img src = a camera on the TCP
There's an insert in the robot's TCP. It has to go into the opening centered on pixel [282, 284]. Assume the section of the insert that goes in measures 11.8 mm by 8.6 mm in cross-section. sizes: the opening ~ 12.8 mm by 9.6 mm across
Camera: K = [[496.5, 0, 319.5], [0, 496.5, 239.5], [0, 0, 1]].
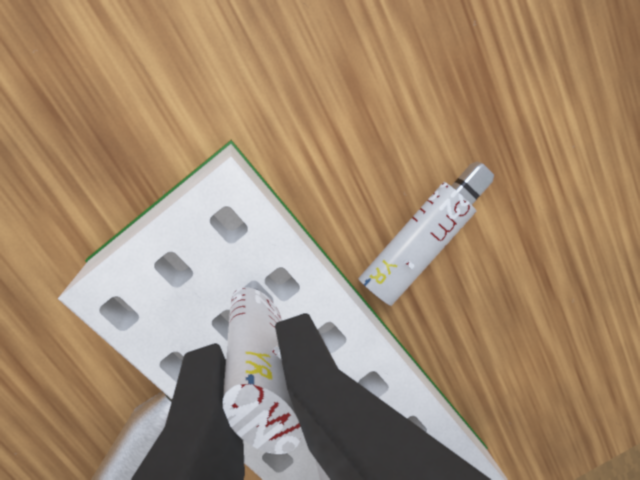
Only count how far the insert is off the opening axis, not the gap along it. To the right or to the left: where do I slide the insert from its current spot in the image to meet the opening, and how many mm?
To the right, 10.2 mm
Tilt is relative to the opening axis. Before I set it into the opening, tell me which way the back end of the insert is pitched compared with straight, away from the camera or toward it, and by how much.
Toward the camera by 2°
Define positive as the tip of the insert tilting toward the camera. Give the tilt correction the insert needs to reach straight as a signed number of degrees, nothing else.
2
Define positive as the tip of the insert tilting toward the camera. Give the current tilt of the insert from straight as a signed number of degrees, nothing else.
-2
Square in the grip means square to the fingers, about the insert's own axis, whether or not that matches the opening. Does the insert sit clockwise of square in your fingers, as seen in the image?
No
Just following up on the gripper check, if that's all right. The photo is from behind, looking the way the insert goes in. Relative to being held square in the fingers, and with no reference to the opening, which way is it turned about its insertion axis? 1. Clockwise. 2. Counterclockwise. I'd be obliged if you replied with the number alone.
2
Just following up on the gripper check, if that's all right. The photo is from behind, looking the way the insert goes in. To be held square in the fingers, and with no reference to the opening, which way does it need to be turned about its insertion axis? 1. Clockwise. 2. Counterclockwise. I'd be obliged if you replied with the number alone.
1
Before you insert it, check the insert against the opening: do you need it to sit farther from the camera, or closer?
Closer
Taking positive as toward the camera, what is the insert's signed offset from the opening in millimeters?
-1.2 mm
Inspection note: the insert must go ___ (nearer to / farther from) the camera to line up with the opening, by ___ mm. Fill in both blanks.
Nearer to, 1.2 mm
